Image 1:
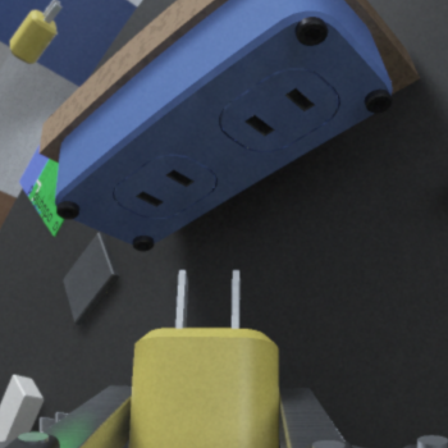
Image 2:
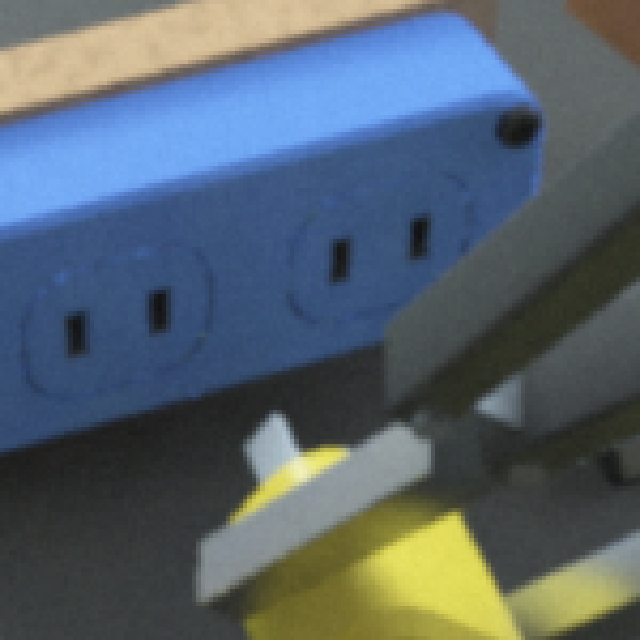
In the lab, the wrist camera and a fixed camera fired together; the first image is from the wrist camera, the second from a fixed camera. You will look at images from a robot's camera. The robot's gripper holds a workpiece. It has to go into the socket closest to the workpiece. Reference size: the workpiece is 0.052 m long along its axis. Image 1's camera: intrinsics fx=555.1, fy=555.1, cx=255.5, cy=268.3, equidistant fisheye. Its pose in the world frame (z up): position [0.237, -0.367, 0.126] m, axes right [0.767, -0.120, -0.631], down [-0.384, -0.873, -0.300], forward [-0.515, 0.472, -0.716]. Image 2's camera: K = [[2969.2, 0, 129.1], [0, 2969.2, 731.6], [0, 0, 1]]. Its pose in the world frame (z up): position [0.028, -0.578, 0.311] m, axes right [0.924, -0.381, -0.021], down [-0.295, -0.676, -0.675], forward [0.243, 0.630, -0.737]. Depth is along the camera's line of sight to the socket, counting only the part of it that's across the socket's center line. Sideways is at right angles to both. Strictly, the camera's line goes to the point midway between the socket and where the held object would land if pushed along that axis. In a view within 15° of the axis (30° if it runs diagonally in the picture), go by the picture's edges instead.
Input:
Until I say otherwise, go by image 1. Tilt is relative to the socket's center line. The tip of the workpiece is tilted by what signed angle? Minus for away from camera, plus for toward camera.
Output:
+5°
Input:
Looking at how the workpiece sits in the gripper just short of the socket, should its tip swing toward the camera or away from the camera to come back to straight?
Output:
Its tip should swing 5° away from the camera.
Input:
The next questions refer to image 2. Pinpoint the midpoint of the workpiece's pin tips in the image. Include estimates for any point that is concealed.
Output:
[297, 447]
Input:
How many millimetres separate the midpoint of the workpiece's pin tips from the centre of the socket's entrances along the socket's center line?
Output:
32.8 mm
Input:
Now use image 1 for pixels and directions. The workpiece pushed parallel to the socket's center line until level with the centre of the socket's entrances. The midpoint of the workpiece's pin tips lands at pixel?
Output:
[200, 168]
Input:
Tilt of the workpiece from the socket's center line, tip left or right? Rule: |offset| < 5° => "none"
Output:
right
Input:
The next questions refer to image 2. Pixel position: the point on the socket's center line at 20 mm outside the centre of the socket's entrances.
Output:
[172, 408]
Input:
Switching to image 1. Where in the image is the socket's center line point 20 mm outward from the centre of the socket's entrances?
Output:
[167, 249]
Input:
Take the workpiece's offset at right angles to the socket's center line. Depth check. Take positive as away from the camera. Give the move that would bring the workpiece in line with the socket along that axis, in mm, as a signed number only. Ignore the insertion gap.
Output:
+8.1
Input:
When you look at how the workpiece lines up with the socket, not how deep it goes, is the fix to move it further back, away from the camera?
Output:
Yes
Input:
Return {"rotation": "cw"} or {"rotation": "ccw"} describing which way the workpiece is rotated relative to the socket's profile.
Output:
{"rotation": "cw"}
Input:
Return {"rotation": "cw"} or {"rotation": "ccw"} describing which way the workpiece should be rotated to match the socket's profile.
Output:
{"rotation": "ccw"}
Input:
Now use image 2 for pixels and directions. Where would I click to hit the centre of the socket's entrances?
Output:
[118, 323]
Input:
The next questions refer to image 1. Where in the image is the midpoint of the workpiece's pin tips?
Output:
[210, 274]
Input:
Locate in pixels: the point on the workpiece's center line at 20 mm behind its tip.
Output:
[207, 355]
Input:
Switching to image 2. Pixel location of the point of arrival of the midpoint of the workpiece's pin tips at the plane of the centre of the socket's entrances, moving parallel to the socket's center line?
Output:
[202, 306]
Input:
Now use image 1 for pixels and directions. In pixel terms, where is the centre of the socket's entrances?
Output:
[164, 189]
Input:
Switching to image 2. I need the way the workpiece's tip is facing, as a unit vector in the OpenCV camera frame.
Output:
[-0.25, -0.69, 0.67]
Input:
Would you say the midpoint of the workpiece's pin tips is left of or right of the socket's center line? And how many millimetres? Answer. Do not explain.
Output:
11.4 mm right
